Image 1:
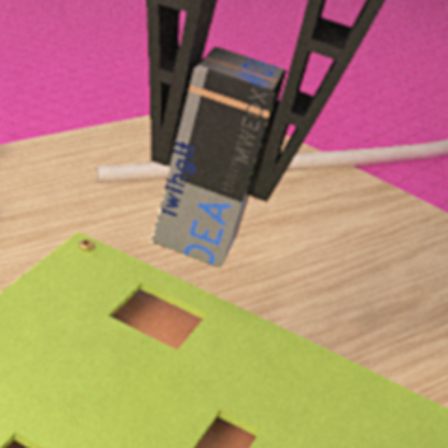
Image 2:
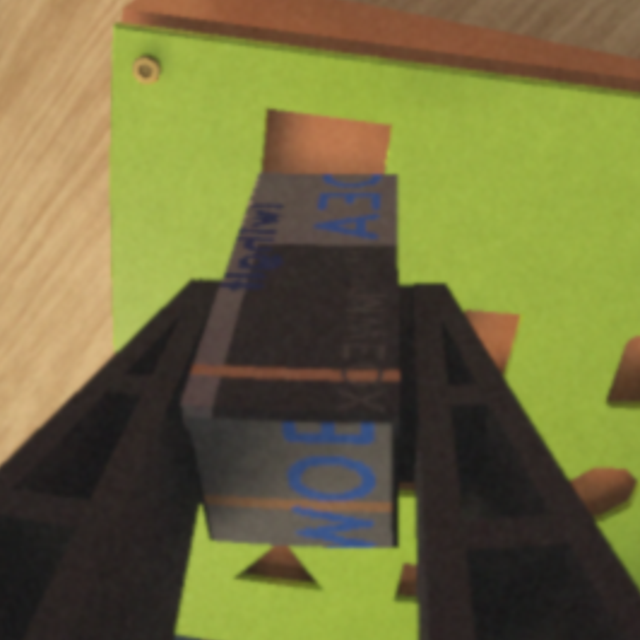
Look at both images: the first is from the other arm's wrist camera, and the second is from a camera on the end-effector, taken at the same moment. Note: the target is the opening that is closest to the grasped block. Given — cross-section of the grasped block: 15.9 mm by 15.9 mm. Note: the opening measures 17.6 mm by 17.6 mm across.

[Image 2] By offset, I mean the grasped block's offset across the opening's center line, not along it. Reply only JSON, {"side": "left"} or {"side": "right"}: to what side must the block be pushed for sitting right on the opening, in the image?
{"side": "left"}
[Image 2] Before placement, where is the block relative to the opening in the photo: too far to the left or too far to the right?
It's too far to the right.
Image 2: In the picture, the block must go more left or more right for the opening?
More left
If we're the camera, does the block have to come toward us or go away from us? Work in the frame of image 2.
away from us
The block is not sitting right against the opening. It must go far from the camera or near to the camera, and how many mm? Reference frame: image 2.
Far from the camera, by 2.6 mm.
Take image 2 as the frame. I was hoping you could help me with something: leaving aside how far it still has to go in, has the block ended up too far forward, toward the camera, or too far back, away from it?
forward
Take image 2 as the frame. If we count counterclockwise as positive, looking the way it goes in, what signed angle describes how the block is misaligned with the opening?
8.1°
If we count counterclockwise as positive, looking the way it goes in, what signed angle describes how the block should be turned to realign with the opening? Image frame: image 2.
-8.1°
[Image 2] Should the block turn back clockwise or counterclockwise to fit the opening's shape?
clockwise
